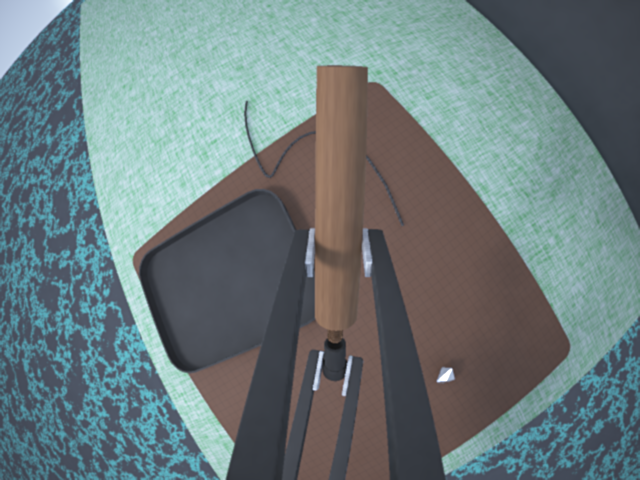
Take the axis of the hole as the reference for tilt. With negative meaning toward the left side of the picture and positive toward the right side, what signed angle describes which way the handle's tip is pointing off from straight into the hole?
-1.7°

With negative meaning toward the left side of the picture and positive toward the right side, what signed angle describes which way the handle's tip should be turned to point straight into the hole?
+1.7°

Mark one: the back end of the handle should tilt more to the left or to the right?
left
